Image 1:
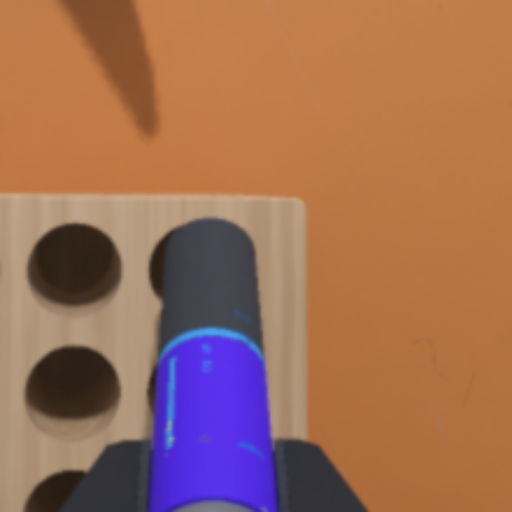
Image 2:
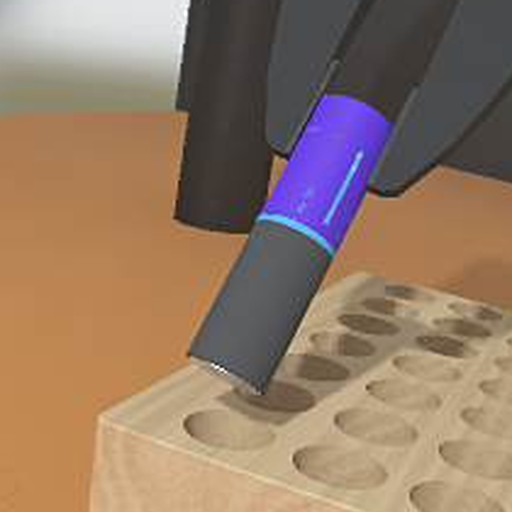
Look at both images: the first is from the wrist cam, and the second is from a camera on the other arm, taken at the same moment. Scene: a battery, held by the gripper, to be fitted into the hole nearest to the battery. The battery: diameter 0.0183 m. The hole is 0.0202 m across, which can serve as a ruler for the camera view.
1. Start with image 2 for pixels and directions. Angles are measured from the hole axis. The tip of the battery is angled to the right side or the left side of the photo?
It is angled to the left side.
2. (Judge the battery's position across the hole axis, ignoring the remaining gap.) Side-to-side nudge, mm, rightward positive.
3 mm
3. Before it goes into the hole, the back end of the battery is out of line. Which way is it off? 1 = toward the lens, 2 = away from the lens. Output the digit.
2
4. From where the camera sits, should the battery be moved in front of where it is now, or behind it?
behind
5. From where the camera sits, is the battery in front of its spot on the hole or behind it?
in front
